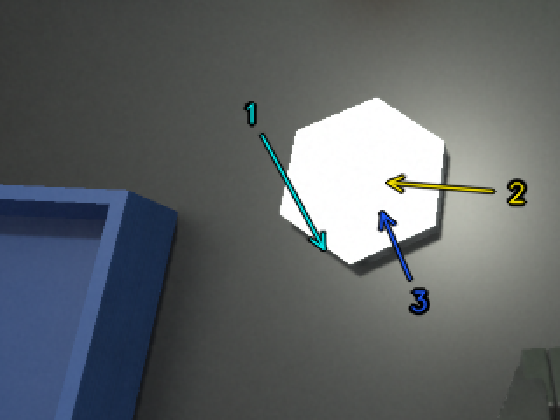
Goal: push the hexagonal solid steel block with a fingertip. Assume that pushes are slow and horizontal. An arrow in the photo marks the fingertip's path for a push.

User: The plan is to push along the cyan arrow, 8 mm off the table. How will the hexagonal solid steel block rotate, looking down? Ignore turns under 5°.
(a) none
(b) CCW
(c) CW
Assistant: b
